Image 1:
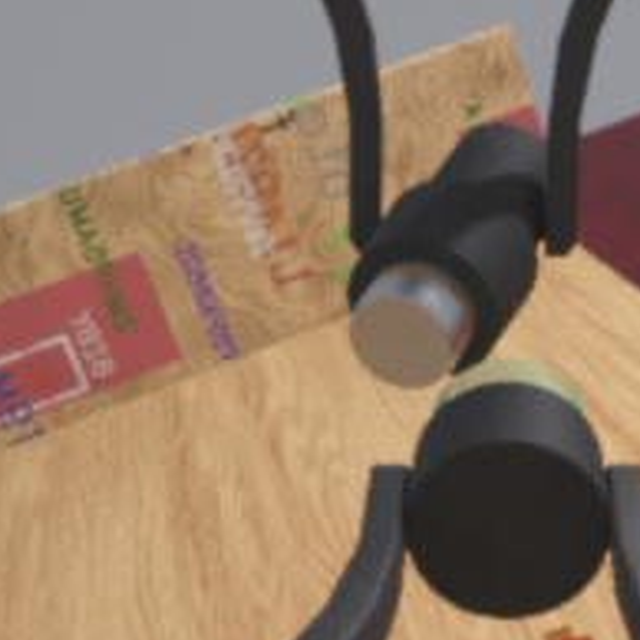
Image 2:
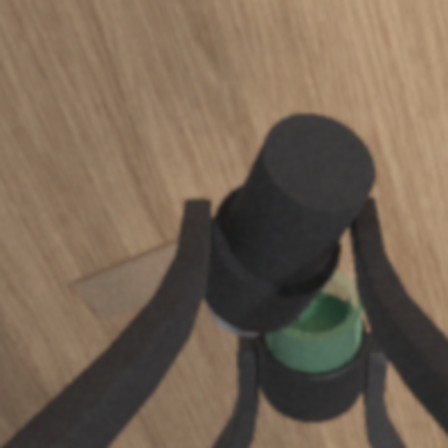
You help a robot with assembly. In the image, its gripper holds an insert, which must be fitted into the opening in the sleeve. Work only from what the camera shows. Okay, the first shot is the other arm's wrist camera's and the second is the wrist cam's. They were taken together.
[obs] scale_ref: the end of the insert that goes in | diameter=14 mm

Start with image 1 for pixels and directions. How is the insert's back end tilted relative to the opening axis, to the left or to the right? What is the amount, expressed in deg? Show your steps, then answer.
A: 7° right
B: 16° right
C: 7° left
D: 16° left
Tip at [399, 344]
30 mm back along its center line: [476, 226]
If it were straight, that would be at [413, 258]
The difference has a component of 60.3 px to the right
At about 7.23 px/mm, that's 60.3 / 7.23 = 8.3 mm
Its back end leans asin(8.3 / 30) = 16° that way, so its tip points to the left
Answer: B
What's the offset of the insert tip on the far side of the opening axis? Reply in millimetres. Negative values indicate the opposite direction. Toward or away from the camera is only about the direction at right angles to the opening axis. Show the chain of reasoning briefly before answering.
Image 1: tip at [399, 344], opening at [508, 429]
Image 2: tip at [241, 302], opening at [313, 302]
Let g be the gap along the axis, d the offset away from image 1's camera, and s the offset to the right in image 1
s ≈ -13.7 mm
In image 1 it looks 10.3 mm out along the axis: 0.45 g - 0.89 d - 0.07 s = 10.3
In image 2 it looks -0.4 mm out along the axis: 0.64 g + 0.76 d + 0.09 s = -0.4
Solving: g = 8.6 mm, d = -6.1 mm
Answer: -6.1
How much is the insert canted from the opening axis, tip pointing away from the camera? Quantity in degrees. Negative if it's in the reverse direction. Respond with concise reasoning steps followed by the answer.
Tip at [399, 344]
30 mm back along its center line: [476, 226]
If it were straight, that would be at [413, 258]
The difference has a component of 40.9 px nearer to the camera
At about 6.79 px/mm, that's 40.9 / 6.79 = 6.0 mm
Its back end leans asin(6.0 / 30) = 12° that way, so its tip points further from the camera
Answer: +12
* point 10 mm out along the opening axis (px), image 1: [508, 393]
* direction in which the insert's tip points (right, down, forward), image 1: [-0.29, 0.51, -0.81]
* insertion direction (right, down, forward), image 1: [0.00, 0.37, -0.93]
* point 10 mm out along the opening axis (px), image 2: [314, 266]
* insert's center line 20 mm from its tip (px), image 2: [273, 244]
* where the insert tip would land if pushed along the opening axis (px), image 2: [243, 332]
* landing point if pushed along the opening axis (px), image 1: [395, 373]
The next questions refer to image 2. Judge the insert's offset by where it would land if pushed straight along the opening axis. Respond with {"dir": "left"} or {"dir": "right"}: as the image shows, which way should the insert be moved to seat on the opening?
{"dir": "right"}
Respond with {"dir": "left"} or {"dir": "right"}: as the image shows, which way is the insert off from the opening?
{"dir": "left"}
